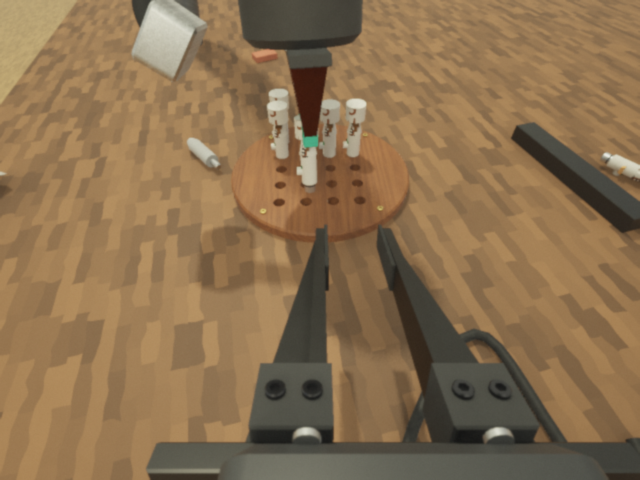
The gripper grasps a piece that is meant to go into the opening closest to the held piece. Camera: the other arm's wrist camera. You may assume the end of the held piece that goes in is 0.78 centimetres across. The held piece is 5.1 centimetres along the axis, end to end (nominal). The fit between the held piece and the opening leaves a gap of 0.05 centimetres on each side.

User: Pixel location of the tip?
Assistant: (310, 190)

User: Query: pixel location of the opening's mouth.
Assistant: (306, 201)

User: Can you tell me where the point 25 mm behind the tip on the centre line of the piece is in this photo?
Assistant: (308, 157)

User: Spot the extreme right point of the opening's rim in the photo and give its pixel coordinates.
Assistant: (312, 201)

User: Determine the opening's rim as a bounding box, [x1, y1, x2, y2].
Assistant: [300, 197, 312, 205]

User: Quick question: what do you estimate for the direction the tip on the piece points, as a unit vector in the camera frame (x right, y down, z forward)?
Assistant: [0.04, 0.82, 0.57]

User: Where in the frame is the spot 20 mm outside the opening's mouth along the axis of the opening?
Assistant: (304, 180)

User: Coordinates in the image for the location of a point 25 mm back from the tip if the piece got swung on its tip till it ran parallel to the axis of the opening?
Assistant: (309, 161)

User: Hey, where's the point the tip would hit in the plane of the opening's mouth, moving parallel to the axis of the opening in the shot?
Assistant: (310, 202)

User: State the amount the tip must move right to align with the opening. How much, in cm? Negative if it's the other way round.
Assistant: -0.3

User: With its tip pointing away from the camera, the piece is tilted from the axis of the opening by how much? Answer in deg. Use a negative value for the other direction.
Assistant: -14

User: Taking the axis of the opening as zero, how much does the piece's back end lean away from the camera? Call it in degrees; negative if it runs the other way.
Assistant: 14

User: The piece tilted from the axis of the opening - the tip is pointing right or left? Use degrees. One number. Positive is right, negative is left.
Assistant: 1

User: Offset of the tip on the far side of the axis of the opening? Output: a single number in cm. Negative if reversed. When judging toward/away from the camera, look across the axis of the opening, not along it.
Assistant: -0.1

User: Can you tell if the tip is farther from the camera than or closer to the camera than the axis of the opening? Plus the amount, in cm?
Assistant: closer, 0.1 cm

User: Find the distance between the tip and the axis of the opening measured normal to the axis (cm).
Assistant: 0.4 cm
